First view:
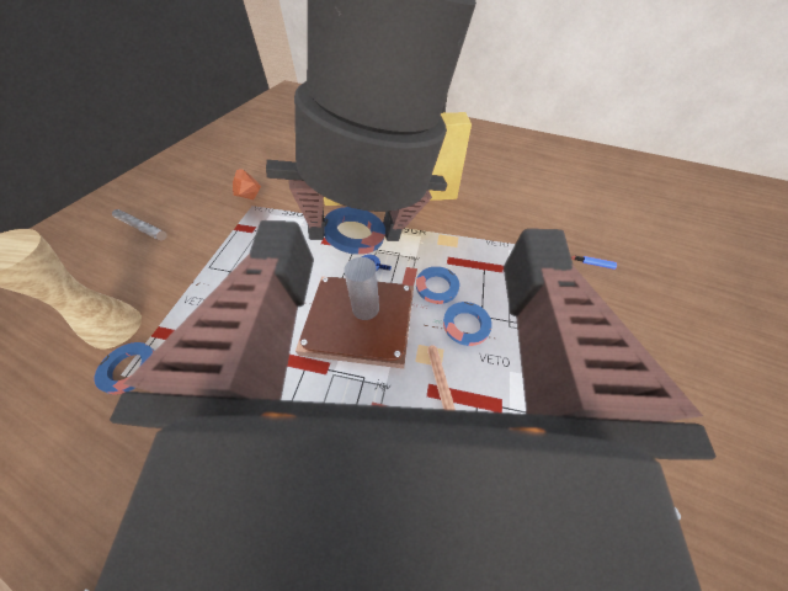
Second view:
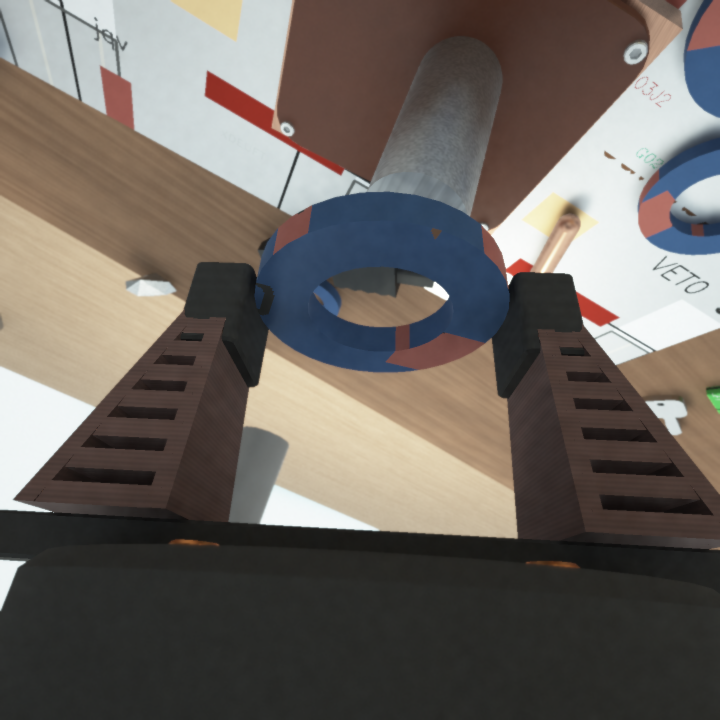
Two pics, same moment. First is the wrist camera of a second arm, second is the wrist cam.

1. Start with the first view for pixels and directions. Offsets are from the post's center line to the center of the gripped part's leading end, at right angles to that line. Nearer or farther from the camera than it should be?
farther

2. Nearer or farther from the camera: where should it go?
nearer

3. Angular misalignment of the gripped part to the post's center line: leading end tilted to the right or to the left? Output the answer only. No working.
Left

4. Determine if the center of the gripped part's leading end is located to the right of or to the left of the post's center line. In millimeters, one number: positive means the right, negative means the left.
-0.6

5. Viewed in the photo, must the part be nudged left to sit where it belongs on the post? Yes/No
No

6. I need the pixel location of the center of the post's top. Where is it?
(360, 268)

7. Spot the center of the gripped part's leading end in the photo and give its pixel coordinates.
(353, 232)

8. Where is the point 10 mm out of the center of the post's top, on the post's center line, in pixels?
(358, 260)

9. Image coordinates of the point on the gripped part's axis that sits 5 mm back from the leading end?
(354, 227)

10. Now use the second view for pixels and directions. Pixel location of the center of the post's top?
(413, 218)

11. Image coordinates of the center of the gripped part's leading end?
(380, 288)

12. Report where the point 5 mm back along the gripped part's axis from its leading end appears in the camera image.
(380, 309)

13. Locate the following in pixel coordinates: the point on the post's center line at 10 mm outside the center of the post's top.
(403, 248)

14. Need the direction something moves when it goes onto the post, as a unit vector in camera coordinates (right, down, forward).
[0.29, -0.84, 0.46]

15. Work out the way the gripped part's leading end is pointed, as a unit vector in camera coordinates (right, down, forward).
[0.06, -0.87, 0.49]

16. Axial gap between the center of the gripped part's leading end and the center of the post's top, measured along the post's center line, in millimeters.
30.2 mm

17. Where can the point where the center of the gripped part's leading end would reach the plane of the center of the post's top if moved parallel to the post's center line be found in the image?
(416, 184)

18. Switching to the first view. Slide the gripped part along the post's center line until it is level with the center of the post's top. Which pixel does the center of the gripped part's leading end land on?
(358, 260)
